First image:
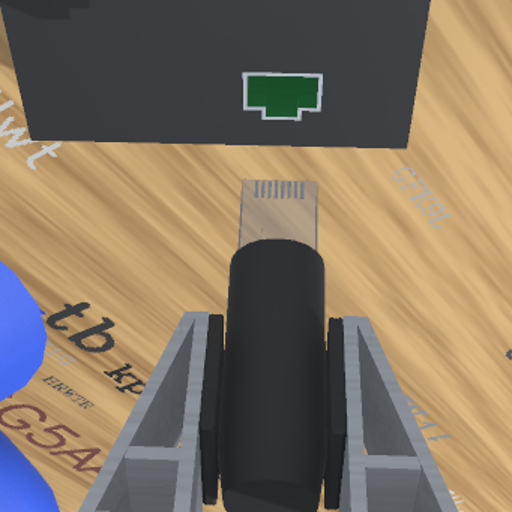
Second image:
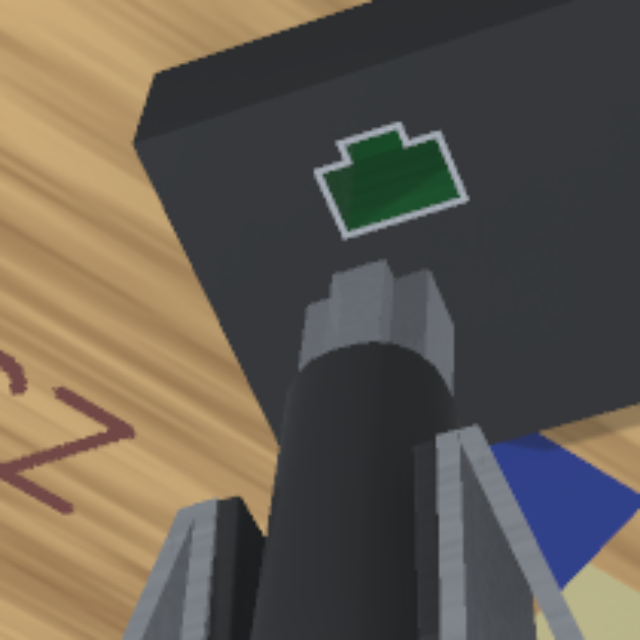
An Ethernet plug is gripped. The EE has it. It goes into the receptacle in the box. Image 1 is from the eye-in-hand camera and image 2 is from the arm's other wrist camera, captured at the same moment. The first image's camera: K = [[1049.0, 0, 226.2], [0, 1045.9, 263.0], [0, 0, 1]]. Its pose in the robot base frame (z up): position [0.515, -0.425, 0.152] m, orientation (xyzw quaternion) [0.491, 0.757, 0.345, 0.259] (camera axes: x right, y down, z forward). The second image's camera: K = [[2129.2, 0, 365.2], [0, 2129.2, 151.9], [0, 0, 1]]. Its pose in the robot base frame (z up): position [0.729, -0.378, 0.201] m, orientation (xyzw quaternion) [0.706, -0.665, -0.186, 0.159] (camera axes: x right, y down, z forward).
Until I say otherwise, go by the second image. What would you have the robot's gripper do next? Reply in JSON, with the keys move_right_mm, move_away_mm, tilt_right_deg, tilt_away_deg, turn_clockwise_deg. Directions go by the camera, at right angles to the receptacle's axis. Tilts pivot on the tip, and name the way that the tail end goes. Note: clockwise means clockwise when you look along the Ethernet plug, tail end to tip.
{"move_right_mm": -0.1, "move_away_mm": -0.1, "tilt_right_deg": 0, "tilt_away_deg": 0, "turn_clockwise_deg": 0}
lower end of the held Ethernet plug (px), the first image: (279, 193)
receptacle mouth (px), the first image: (282, 92)
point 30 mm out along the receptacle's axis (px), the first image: (278, 223)
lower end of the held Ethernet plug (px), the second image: (381, 315)
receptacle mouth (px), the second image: (391, 185)
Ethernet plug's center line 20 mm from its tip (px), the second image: (369, 447)
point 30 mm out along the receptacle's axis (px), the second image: (377, 352)
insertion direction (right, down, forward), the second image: [0.05, -0.47, 0.88]
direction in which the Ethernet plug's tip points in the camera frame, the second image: [0.05, -0.47, 0.88]
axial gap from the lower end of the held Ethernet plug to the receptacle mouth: 24 mm
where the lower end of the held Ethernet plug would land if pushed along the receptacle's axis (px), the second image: (391, 186)
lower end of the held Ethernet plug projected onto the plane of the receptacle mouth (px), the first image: (282, 91)
